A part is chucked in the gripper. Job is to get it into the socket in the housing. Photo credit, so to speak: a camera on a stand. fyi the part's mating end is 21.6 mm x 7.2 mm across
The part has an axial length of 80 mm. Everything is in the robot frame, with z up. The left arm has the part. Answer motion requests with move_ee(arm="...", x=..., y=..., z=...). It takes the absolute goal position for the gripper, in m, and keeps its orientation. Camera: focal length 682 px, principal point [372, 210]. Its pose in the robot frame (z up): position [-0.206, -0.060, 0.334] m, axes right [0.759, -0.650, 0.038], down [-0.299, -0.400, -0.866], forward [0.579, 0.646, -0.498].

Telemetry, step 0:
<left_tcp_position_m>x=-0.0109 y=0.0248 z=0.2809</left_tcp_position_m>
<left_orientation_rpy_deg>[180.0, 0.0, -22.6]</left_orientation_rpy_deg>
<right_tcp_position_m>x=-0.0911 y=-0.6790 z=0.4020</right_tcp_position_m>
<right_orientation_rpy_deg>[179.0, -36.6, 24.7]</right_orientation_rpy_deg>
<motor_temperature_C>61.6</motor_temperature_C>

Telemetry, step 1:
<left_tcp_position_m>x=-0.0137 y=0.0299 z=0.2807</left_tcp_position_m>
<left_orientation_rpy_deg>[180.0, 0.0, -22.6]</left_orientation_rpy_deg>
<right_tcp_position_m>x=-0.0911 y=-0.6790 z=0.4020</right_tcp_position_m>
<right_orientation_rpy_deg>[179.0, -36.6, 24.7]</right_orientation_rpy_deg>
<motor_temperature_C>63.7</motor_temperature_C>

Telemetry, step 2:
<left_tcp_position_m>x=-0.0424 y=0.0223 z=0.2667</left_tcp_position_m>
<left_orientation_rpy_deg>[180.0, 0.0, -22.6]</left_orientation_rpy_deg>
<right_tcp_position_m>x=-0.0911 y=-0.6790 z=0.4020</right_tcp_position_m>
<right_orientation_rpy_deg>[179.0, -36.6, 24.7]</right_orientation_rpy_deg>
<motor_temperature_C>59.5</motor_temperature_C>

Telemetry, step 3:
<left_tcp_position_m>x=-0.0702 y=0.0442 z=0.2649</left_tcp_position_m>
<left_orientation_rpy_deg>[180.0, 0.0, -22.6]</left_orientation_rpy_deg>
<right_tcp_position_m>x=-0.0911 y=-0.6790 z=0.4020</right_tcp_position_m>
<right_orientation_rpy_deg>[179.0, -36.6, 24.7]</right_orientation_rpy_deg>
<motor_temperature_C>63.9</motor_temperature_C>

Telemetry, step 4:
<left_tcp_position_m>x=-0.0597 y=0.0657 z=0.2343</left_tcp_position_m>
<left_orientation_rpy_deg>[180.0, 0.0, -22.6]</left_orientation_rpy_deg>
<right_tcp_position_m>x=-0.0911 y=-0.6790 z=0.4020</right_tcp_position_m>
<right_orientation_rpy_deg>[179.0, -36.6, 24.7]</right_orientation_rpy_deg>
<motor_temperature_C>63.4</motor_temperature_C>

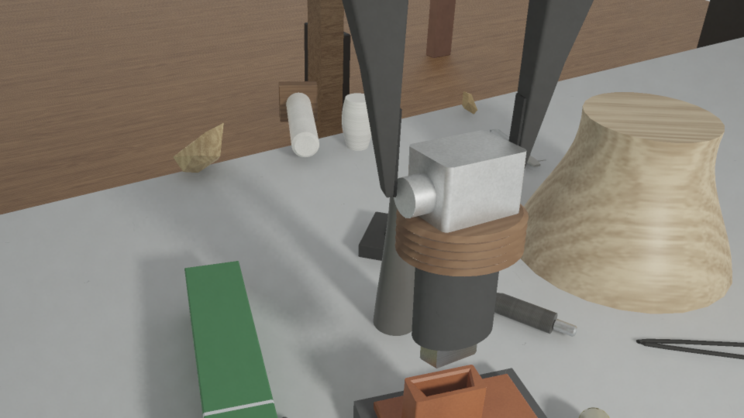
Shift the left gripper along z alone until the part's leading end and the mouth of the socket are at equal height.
move_ee(arm="left", x=-0.0597, y=0.0657, z=0.2241)
